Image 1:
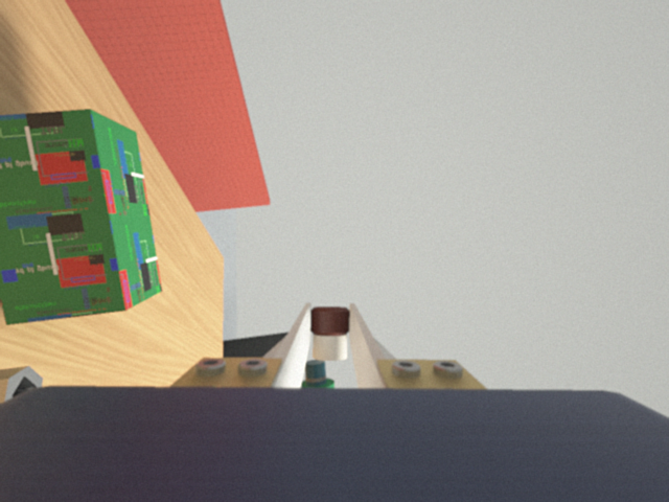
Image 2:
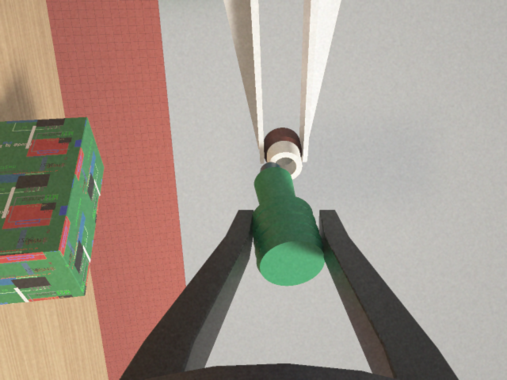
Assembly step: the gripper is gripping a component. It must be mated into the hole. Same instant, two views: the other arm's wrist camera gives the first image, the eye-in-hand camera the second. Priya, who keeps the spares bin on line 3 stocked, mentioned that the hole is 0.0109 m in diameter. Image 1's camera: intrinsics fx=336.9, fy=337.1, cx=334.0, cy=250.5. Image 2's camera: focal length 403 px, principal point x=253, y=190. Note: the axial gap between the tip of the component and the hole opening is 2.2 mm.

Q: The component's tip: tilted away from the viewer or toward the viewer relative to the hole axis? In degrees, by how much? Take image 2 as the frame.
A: 2.3° toward
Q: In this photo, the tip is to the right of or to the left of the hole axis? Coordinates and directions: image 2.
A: Left
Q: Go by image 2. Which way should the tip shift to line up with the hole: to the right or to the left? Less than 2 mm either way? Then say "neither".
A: Right
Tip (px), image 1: x=314, y=361
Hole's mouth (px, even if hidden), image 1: x=329, y=357
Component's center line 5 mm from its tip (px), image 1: x=315, y=372
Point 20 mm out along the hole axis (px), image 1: x=329, y=400
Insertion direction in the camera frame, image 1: [0.01, -0.99, 0.11]
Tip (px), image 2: x=270, y=170
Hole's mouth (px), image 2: x=284, y=167
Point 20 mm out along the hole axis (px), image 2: x=288, y=191
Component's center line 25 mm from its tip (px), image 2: x=278, y=203
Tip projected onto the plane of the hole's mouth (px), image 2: x=270, y=167
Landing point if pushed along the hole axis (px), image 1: x=314, y=357
